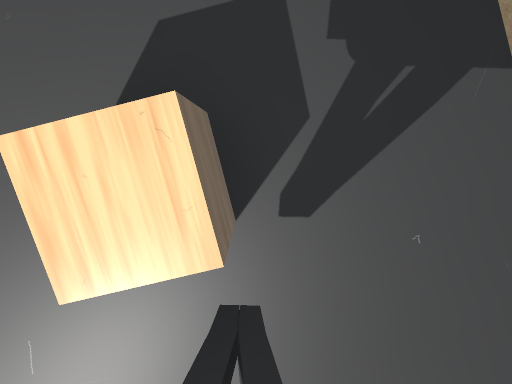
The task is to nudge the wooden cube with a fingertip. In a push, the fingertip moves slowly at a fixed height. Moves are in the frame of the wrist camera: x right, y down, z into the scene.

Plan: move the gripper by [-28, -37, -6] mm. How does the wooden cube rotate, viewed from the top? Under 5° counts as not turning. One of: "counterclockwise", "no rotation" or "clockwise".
no rotation
